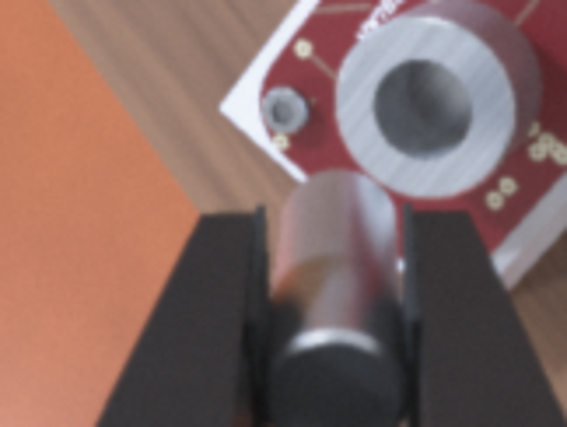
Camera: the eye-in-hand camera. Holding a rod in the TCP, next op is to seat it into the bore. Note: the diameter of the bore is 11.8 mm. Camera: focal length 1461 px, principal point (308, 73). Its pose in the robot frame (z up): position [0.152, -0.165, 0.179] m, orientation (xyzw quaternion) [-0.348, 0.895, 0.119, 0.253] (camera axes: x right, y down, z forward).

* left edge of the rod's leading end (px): (289, 221)
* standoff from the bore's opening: 0.0276 m
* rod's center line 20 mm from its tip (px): (336, 308)
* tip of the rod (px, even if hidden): (338, 220)
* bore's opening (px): (422, 109)

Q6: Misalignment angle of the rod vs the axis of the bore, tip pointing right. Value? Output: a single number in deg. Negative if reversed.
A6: -20
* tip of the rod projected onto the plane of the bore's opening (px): (422, 150)

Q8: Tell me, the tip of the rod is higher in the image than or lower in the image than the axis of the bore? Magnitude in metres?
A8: 0.0047 m lower

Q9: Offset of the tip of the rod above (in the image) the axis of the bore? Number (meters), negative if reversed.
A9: -0.0047
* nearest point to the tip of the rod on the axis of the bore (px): (337, 174)

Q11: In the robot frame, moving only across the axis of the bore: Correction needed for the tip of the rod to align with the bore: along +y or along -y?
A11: -y
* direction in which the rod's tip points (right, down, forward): [0.03, -0.27, 0.96]

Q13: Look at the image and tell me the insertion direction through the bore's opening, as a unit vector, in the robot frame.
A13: [0.24, 0.00, -0.97]

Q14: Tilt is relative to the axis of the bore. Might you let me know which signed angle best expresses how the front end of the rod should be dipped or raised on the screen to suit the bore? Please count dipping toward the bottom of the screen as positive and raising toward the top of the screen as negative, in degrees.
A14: +3°

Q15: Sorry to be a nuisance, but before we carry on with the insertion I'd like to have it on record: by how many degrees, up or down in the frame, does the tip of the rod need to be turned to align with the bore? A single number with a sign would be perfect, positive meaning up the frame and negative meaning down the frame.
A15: -3°

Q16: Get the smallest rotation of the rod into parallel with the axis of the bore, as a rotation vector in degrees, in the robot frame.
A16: [-9, 18, -2]
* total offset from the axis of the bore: 0.0047 m
